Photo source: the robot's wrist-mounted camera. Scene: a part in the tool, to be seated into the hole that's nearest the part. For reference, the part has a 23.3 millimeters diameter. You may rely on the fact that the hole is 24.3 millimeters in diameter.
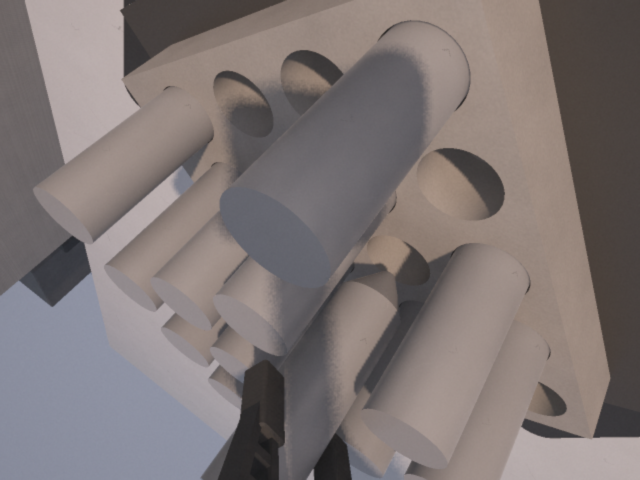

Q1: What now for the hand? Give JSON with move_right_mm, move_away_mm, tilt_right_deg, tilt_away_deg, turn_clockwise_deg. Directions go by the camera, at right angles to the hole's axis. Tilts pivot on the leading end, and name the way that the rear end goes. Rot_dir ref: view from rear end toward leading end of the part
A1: {"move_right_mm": -0.2, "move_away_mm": -0.1, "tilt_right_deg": 0, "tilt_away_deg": 0, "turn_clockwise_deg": 0}
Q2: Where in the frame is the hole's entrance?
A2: (397,261)
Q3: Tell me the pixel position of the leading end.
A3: (388,275)
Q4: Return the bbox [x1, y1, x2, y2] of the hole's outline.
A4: [367, 235, 430, 285]
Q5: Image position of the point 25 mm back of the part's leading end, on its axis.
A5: (351,332)
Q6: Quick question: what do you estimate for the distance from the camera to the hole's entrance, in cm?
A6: 17.1 cm
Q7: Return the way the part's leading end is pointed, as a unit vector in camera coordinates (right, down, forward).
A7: [0.54, -0.68, 0.50]
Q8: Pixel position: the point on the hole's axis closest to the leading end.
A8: (388,275)
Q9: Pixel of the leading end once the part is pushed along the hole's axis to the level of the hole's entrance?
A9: (398,261)
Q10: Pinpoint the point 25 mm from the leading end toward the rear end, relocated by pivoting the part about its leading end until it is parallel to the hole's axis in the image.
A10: (351,332)
